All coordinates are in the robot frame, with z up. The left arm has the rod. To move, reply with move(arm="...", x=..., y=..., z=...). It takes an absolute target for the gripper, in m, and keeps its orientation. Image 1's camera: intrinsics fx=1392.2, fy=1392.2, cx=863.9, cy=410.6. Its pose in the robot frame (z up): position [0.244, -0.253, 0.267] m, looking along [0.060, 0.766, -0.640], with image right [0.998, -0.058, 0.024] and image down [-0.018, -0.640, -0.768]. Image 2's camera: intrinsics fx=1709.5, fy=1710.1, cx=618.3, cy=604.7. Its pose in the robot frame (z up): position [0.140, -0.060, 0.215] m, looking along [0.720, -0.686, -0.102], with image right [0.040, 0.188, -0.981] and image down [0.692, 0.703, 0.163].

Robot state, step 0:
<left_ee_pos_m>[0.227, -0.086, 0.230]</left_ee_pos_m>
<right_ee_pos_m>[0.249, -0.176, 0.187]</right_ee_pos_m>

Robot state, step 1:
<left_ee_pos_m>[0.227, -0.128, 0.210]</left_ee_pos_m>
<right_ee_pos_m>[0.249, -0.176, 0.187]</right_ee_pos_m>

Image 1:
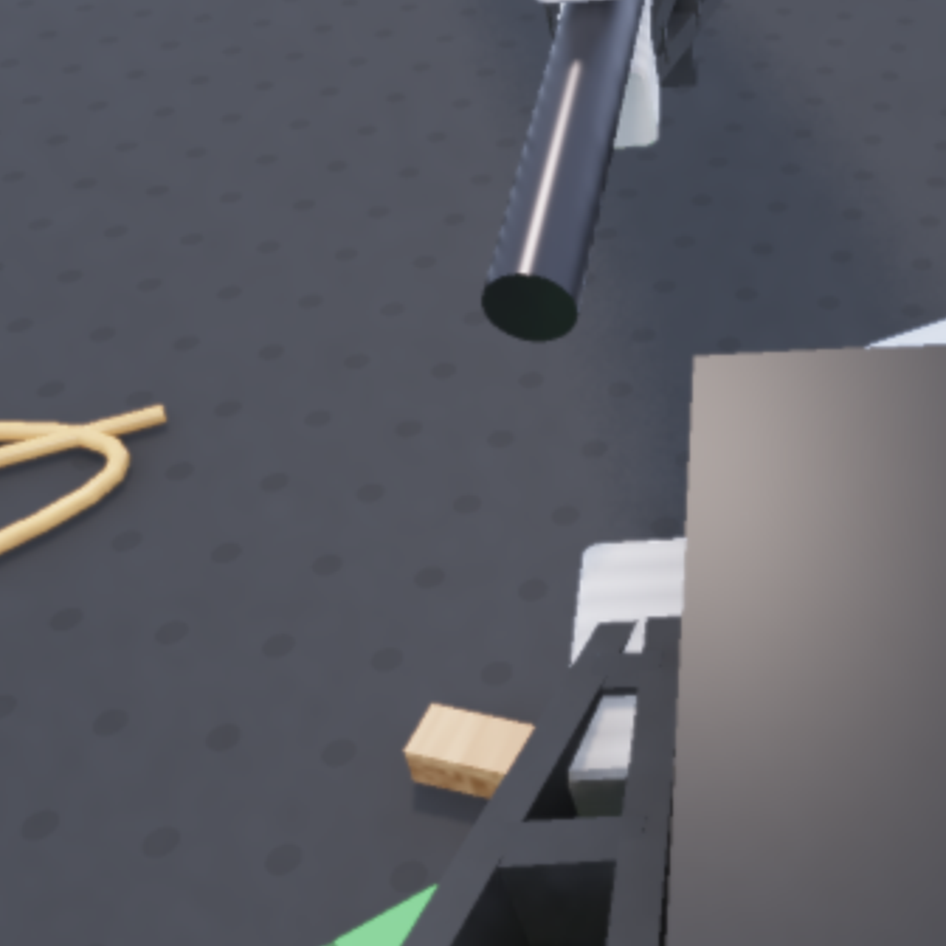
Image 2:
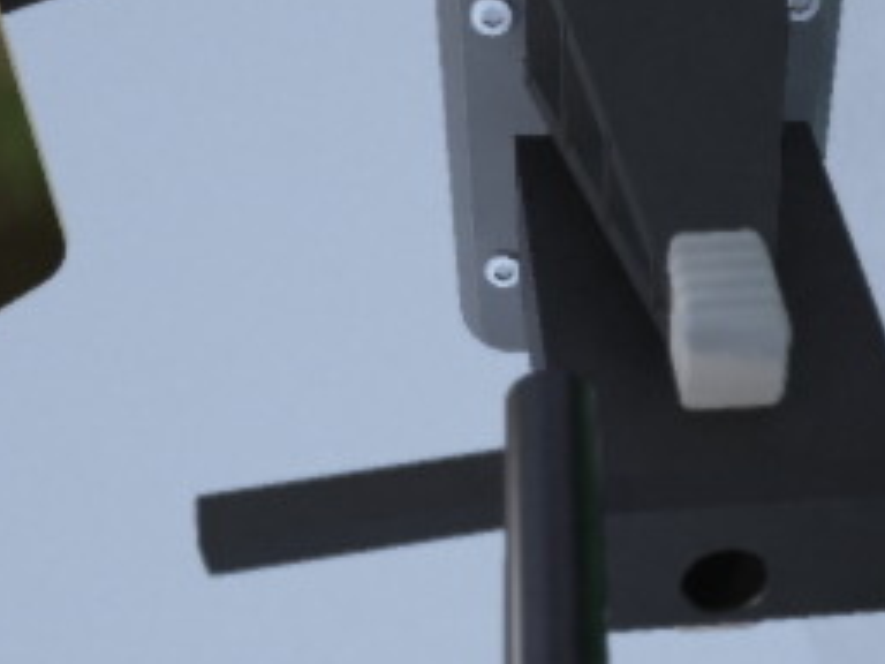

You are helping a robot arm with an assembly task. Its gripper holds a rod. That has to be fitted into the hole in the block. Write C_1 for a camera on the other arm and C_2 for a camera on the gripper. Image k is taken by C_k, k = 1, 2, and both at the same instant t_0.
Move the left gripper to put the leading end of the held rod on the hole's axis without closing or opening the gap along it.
move(arm="left", x=0.252, y=-0.127, z=0.196)
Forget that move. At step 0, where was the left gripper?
[0.227, -0.086, 0.230]
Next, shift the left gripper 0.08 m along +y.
move(arm="left", x=0.227, y=-0.048, z=0.210)
